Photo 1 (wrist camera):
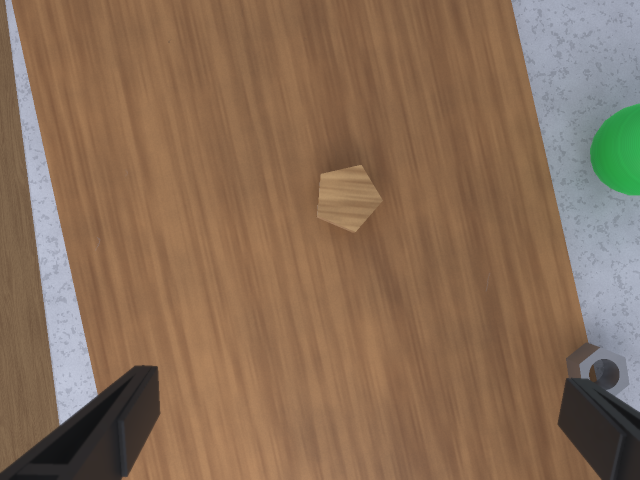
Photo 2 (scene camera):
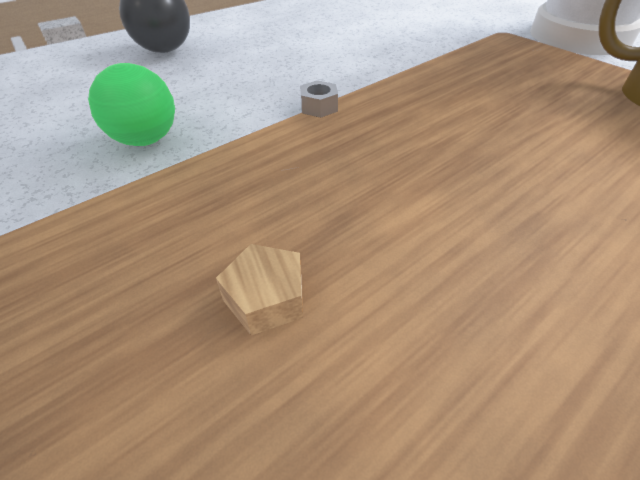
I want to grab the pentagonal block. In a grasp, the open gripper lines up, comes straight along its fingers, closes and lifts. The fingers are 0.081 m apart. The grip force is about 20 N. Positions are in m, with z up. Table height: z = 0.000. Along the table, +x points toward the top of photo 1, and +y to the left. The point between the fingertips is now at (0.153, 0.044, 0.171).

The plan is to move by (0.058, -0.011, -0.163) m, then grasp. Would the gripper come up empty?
No.

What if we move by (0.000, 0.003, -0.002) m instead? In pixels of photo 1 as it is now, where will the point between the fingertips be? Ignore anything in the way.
(347, 393)

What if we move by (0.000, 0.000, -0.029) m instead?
(349, 360)

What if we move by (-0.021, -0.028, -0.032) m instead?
(453, 436)

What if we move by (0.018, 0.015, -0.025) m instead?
(291, 294)

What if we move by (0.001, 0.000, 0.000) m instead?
(362, 389)

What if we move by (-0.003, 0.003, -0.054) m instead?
(333, 351)

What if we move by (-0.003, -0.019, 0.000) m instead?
(456, 410)
